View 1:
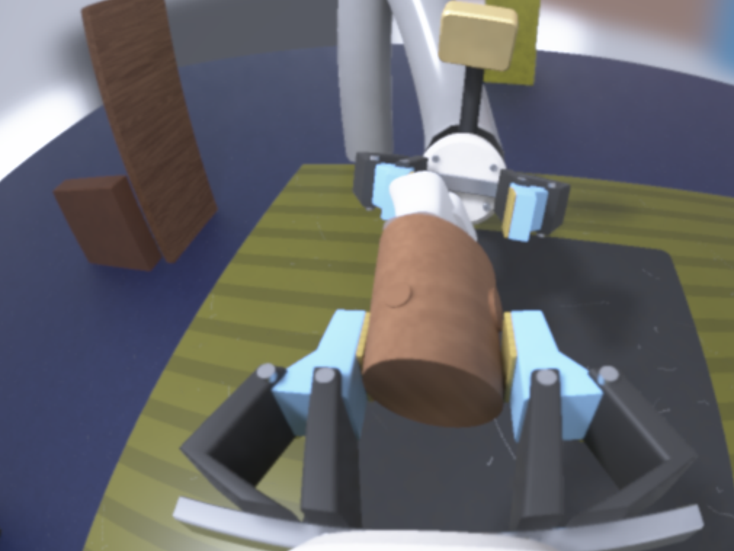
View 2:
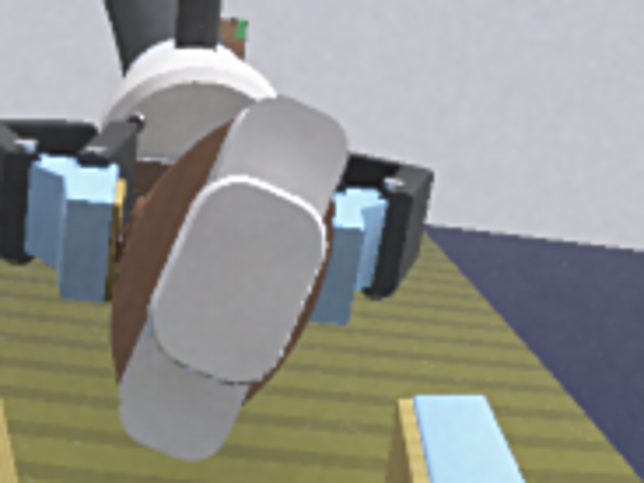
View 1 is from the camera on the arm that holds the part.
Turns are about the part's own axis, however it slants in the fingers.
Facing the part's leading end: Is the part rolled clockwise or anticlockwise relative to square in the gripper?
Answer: Clockwise

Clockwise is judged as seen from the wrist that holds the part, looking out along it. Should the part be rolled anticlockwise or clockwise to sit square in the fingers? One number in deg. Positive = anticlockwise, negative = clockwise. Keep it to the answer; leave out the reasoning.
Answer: -18

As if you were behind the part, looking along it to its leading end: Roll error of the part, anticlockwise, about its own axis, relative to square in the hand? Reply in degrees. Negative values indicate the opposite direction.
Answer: 18

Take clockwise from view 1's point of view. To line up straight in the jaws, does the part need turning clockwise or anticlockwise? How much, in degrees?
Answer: Clockwise, 18 degrees
